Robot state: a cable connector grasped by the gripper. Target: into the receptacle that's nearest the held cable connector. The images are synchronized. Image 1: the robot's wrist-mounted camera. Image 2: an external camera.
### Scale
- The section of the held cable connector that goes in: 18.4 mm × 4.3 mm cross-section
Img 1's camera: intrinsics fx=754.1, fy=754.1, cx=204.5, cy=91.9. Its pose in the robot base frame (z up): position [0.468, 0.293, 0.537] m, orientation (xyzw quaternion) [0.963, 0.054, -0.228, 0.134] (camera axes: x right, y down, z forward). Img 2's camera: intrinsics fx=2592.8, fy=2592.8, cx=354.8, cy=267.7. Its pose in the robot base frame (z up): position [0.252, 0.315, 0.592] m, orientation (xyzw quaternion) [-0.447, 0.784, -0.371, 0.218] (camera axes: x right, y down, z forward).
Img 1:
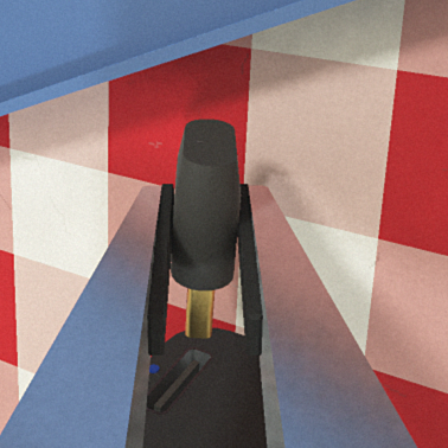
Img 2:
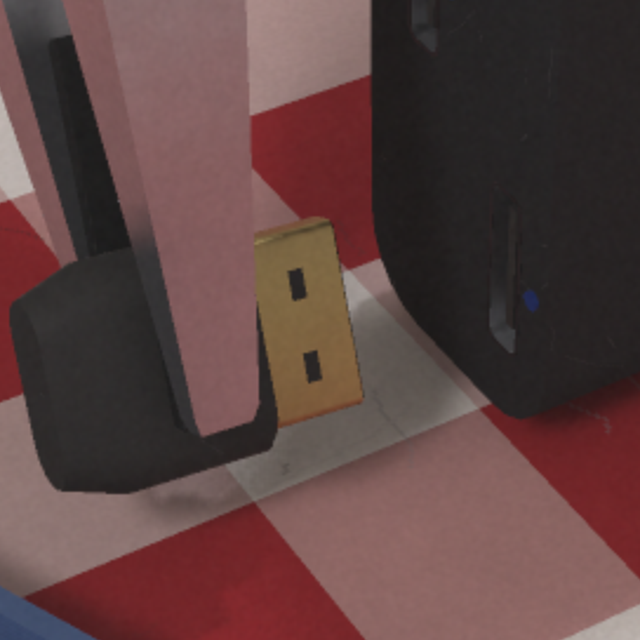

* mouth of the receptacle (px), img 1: [178, 378]
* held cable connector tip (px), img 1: [198, 304]
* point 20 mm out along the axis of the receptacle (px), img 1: [181, 280]
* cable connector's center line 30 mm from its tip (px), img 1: [209, 146]
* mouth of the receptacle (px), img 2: [504, 271]
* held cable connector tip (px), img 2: [340, 309]
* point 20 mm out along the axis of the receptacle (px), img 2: [325, 340]
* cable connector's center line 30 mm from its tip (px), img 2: [47, 393]
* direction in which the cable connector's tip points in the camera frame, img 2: [0.89, -0.25, 0.39]
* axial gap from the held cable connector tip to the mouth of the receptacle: 16.4 mm
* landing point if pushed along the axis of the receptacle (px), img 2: [485, 254]
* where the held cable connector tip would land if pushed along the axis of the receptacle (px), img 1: [195, 384]
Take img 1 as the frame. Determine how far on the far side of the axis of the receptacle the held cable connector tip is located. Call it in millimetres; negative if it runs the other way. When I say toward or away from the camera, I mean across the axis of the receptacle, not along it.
-1.4
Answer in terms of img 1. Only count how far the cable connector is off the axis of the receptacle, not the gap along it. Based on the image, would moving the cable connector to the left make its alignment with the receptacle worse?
No
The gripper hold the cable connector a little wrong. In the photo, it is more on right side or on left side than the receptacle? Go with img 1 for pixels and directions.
Right side
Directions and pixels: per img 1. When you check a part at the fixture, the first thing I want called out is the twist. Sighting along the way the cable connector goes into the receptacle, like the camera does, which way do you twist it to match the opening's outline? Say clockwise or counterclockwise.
clockwise
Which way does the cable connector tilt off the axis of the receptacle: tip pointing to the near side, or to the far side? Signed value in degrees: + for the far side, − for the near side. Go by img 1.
4
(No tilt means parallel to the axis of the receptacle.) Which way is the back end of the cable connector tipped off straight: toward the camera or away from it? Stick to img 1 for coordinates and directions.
The back end is tipped toward the camera.
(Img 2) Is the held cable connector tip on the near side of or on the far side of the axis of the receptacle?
far side
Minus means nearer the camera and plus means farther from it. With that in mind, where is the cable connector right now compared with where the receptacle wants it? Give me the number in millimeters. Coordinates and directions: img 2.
+2.6 mm
